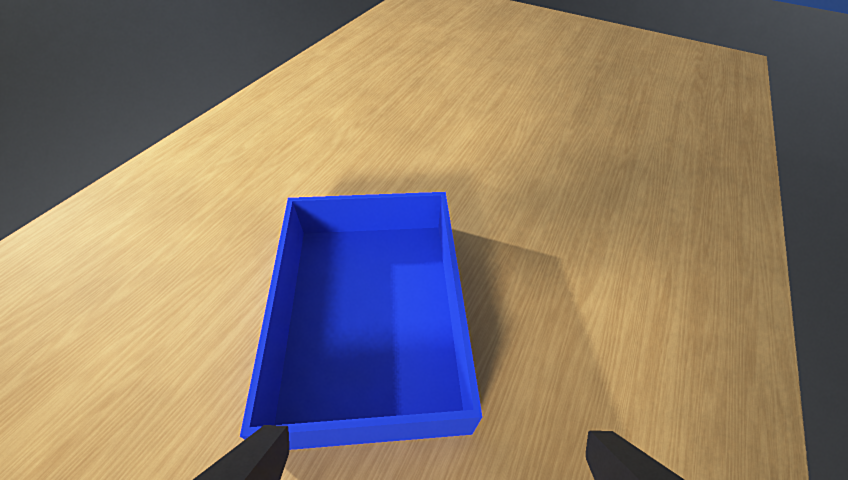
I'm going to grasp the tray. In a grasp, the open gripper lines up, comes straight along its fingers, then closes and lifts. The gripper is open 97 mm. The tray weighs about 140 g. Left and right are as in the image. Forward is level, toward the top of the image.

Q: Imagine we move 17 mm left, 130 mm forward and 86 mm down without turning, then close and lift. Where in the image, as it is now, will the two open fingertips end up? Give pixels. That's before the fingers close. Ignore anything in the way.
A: (336, 261) and (471, 264)

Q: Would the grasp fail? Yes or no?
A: No
